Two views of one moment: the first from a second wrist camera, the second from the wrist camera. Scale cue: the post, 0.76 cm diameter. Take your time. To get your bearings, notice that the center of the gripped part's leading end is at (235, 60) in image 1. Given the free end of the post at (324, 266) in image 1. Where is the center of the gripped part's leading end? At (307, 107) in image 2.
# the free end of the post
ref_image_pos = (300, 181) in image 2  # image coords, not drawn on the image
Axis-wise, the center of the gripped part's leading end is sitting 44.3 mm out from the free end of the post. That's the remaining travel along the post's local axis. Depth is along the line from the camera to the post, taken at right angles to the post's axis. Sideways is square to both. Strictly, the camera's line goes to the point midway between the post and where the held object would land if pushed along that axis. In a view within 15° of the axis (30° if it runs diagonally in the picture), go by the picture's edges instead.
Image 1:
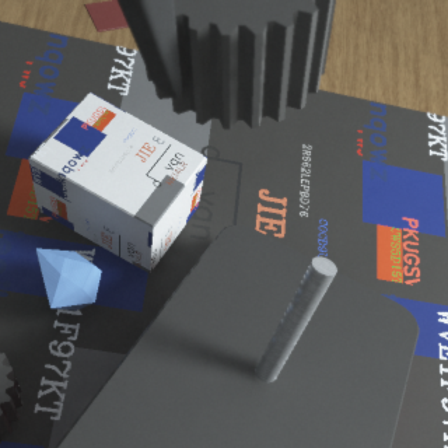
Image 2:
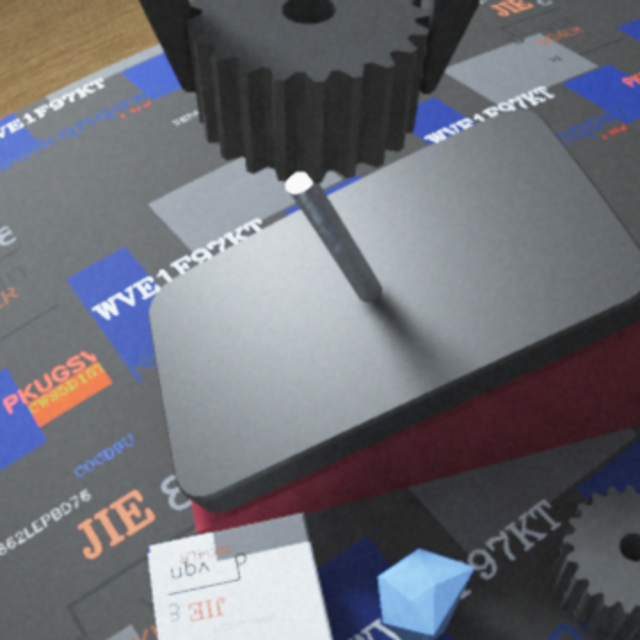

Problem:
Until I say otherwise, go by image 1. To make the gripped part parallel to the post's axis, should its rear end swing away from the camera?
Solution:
Yes
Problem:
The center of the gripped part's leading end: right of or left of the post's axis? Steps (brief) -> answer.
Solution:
Leading end at (235, 60), post at (324, 266)
Gap along the axis ≈ 44.3 mm
Pushed straight on, it lands at (184, 225)
Its miss has a component of 145.0 px left
Scale that way ≈ 3.71 px/mm
Offset = 145.0 / 3.71 = 39.1 mm
Final answer: Left
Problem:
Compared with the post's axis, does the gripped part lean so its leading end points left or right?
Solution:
Right
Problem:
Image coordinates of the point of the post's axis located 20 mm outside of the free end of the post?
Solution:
(356, 207)
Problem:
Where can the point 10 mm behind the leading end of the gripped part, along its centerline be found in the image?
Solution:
(235, 17)
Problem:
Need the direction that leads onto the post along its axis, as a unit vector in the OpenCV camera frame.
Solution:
[-0.31, 0.62, 0.72]
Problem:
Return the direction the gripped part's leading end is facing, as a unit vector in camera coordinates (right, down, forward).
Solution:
[-0.02, 0.39, 0.92]
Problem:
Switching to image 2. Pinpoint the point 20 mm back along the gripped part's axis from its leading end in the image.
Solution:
(308, 16)
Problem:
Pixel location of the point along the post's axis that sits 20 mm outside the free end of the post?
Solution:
(263, 125)
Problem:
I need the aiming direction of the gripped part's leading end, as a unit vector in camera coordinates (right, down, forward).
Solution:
[-0.02, 0.39, 0.92]
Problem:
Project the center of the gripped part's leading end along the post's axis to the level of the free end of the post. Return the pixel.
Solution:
(393, 256)
